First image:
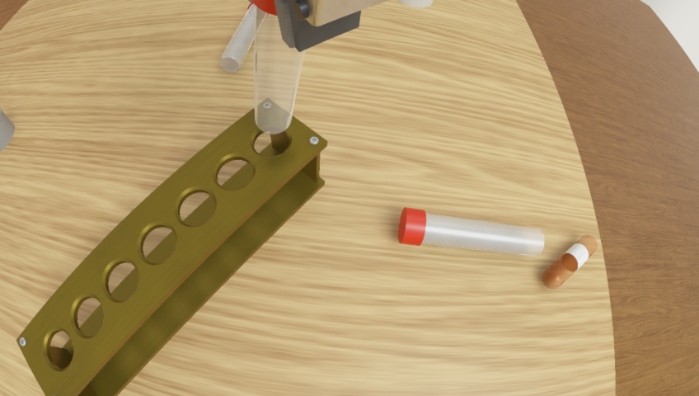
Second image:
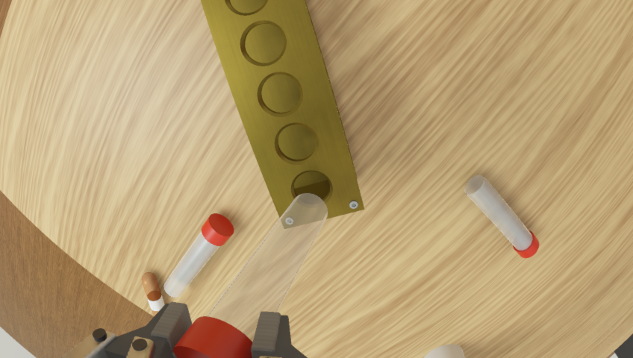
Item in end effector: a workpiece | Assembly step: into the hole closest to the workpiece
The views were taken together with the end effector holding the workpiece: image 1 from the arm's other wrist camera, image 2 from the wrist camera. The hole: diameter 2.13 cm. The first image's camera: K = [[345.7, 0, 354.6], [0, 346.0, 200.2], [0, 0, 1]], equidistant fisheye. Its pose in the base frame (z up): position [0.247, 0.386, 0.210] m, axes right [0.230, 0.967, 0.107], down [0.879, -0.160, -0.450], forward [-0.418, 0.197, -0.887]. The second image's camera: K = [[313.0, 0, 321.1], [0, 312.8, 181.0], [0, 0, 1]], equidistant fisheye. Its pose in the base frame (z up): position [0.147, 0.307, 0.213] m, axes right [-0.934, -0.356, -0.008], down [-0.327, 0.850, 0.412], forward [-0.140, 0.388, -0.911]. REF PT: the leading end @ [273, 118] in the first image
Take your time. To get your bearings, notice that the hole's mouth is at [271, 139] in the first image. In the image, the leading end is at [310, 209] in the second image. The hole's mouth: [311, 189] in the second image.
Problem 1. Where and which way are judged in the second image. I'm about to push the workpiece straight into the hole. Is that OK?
Not yet. Swing the workpiece's tail end 15° right, pivoting on its leading end. Shift the workpiece 2.9 mm toward the camera. Then slide it straight in.
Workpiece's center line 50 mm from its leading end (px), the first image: [278, 63]
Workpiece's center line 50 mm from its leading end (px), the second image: [273, 267]
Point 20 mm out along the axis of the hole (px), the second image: [310, 206]
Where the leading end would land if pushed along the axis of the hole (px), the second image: [311, 194]
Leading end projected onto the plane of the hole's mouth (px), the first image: [275, 138]
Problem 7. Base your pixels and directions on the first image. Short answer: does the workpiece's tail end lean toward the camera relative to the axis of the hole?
Yes
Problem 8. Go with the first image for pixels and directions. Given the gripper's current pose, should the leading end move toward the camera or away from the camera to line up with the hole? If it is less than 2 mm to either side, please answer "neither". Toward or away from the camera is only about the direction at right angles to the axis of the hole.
neither
